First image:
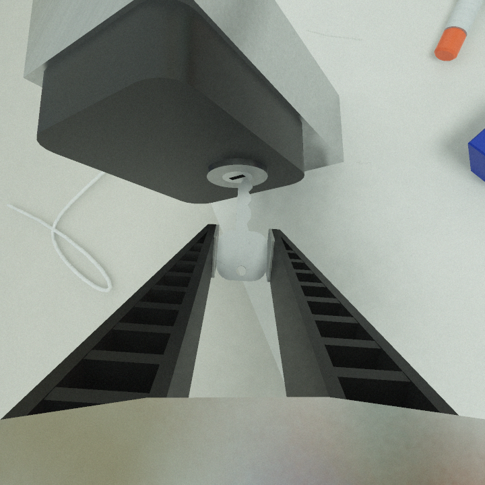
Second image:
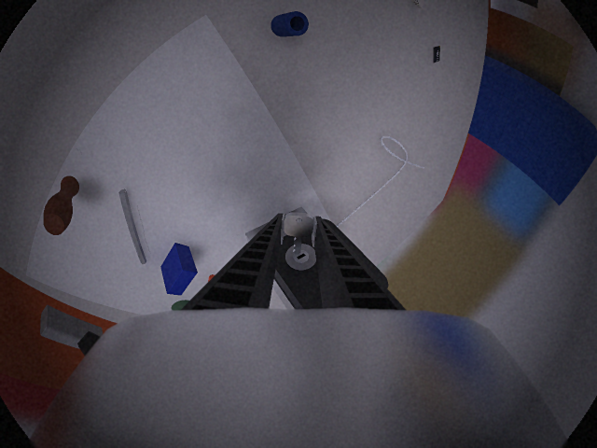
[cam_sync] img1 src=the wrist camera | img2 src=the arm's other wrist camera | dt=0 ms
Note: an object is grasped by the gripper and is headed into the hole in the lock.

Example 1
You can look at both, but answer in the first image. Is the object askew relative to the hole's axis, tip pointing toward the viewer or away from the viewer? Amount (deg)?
toward, 4 degrees
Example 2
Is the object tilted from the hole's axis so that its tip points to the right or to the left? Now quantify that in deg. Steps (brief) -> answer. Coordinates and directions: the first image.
Tip at [245, 180]
30 mm back along its center line: [242, 252]
If it were straight, that would be at [247, 251]
The difference has a component of 4.9 px to the left
At about 2.5 px/mm, that's 4.9 / 2.5 = 2.0 mm
Its rear end leans asin(2.0 / 30) = 4° that way, so its tip points to the right
Final answer: right, 4 degrees
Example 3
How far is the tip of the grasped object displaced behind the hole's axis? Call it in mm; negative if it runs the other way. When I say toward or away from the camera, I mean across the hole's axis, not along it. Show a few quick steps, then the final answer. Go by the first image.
The first image: tip at [245, 180], hole at [237, 177]
The second image: tip at [296, 253], hole at [301, 256]
Let g be the gap along the axis, d the offset away from the first image's camera, and s the offset to the right in the first image
s ≈ 3.5 mm
In the first image it looks 1.2 mm out along the axis: 0.93 g + 0.37 d = 1.2
In the second image it looks 2.4 mm out along the axis: 0.54 g + 0.84 d - 0.01 s = 2.4
Solving: g = 0.2 mm, d = 2.8 mm
Final answer: +2.8
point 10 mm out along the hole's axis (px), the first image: [237, 200]
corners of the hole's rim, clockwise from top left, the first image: [228, 178], [242, 174], [246, 176], [232, 180]
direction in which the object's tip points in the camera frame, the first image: [0.05, -0.99, 0.14]
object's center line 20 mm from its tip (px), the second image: [297, 236]
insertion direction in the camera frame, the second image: [0.01, 0.66, 0.75]
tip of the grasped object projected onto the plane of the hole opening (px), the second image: [296, 253]
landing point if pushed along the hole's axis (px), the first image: [245, 179]
